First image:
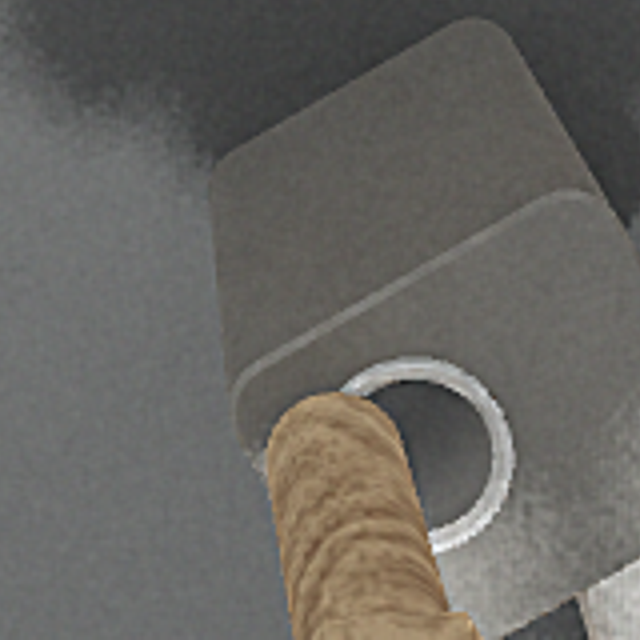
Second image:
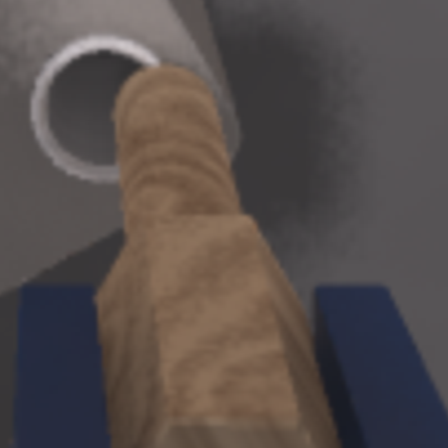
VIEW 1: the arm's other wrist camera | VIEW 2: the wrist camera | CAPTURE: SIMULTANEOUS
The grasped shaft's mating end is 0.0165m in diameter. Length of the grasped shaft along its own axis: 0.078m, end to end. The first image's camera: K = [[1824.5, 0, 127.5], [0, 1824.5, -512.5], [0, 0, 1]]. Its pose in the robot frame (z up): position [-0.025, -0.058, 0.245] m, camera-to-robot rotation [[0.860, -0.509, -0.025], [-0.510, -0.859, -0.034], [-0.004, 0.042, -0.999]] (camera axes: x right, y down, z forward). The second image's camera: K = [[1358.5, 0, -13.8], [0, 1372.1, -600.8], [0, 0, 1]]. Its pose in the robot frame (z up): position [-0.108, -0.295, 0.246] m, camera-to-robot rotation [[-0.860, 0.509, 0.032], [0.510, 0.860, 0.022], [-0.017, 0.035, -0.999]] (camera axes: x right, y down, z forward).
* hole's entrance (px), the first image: (415, 461)
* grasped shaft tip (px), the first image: (334, 459)
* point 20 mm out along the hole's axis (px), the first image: (444, 567)
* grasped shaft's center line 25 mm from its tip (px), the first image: (366, 598)
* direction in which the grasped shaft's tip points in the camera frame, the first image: [-0.02, -0.06, 1.00]
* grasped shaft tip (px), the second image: (165, 116)
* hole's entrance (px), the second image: (104, 111)
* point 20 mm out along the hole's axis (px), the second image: (113, 188)
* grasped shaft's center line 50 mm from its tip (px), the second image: (202, 338)
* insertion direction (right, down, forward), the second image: [0.02, -0.03, 1.00]
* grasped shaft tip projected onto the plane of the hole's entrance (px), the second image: (165, 114)
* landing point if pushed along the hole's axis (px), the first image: (334, 457)
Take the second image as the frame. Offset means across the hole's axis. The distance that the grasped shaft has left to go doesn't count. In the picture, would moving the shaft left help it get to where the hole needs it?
Yes
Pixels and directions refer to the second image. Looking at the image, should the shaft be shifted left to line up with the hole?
Yes
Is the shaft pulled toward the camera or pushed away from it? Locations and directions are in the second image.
pushed
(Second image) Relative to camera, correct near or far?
Near
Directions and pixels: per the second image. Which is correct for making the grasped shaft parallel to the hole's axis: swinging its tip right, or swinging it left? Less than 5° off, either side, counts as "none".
none
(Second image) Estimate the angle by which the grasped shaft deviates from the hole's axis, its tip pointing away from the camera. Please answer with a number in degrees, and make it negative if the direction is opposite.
1
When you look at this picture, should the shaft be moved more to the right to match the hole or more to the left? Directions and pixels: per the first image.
right
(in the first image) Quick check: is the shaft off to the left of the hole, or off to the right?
It's off to the left.
